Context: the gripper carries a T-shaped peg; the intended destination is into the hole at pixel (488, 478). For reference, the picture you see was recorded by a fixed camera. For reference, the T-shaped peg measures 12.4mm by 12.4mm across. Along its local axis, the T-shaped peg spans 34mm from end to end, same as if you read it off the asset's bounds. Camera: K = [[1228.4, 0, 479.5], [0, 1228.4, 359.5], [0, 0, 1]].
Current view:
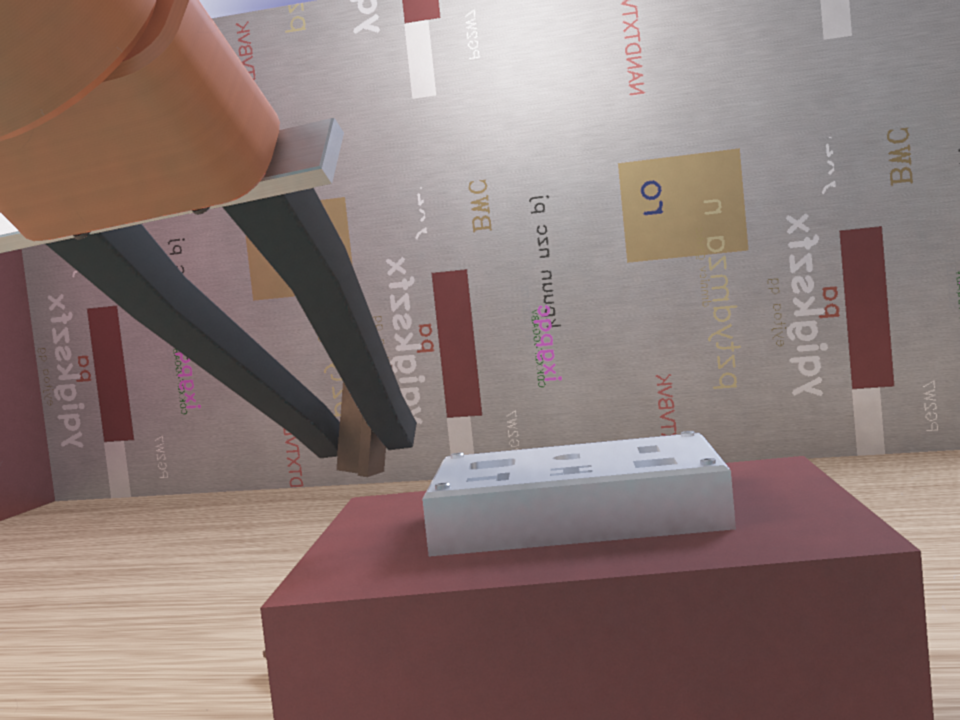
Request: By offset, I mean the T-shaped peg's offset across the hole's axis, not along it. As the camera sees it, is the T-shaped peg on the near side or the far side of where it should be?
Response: the far side

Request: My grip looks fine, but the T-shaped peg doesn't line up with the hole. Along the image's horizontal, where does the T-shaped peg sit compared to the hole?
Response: To the left of it.

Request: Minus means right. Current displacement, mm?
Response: 39 mm

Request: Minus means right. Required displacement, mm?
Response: -39 mm

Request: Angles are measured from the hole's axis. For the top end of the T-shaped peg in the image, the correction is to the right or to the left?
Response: left
